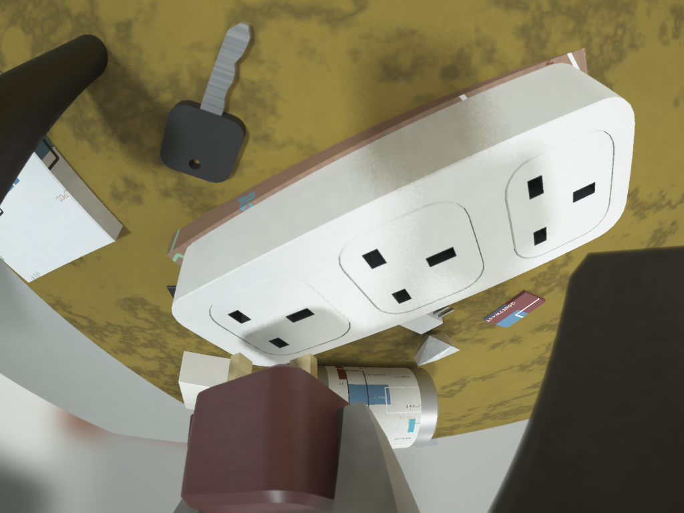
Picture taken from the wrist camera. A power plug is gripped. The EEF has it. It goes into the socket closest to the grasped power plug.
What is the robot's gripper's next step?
Tilt the power plug's rear end 4 degrees right and 8 degrees farther from the camera, pivoting on its leading end. Shift the power plug 0.8 mm left and 5.9 mm closer to the camera. Then push it straight in.
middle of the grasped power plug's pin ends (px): (284, 365)
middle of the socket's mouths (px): (281, 322)
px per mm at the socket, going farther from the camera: 1.6
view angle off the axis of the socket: 58 degrees
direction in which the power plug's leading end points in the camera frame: [-0.07, -0.62, 0.78]

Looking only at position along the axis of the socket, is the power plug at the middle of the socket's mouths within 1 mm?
no
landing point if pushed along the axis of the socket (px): (284, 331)
